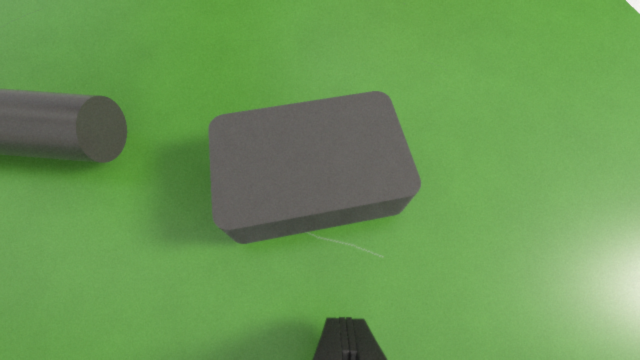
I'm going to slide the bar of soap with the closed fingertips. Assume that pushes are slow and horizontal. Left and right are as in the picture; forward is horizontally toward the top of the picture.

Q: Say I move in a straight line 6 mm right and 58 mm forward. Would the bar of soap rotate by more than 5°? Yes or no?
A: Yes

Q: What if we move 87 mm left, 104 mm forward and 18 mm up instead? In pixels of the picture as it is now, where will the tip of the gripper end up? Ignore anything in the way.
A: (156, 85)

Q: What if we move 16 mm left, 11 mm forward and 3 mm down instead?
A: (302, 301)
